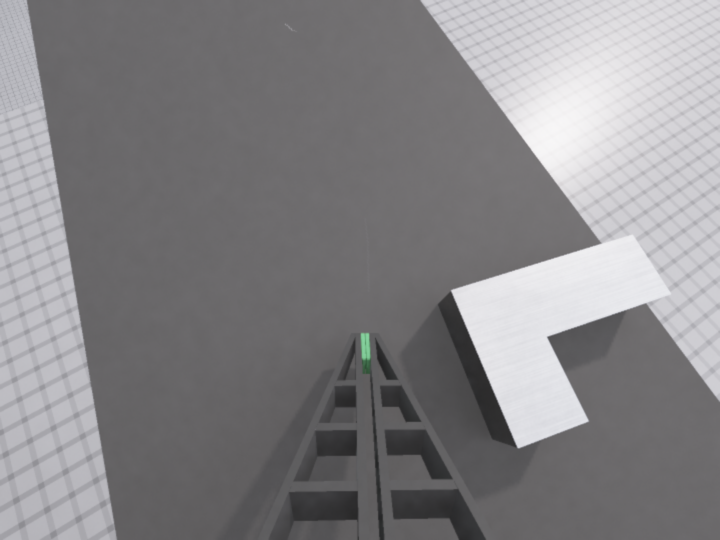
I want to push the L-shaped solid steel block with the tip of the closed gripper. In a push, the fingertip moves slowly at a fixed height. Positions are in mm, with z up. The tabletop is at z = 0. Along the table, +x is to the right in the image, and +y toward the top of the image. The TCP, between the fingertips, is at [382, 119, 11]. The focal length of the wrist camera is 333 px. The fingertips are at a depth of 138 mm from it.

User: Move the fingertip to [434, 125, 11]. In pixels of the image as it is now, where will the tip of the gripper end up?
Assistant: [486, 326]

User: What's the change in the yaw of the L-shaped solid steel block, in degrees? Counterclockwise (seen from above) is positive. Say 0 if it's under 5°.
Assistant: 0
